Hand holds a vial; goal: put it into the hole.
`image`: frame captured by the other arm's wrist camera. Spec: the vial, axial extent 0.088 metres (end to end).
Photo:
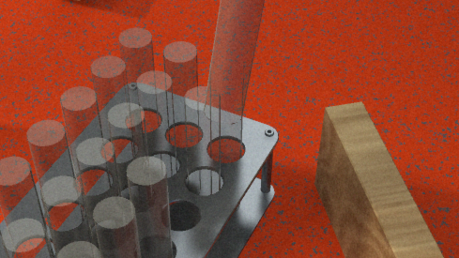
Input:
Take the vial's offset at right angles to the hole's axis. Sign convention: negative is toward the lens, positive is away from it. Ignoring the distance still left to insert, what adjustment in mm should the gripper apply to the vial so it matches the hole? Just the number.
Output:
3.2

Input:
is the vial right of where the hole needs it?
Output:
yes

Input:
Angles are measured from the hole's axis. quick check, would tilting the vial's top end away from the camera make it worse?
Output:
yes

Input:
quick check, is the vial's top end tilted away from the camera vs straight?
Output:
yes

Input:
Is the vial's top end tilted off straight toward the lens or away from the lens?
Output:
Away from the lens, 9.9 degrees.

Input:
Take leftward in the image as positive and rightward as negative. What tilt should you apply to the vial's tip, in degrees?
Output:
-8.5°

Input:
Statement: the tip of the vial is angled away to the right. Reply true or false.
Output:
false

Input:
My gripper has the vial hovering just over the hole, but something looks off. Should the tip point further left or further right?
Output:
Further right.
